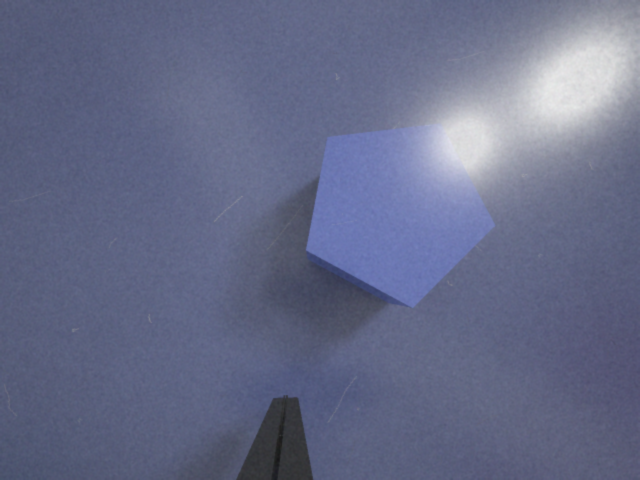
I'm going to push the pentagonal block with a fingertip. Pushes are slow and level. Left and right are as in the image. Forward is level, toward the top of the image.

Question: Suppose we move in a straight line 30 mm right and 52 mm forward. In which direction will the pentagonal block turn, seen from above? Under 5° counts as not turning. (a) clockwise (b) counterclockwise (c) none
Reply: c

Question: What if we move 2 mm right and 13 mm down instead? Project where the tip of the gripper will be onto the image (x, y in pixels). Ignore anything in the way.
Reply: [293, 397]

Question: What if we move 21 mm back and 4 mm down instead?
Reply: [286, 469]
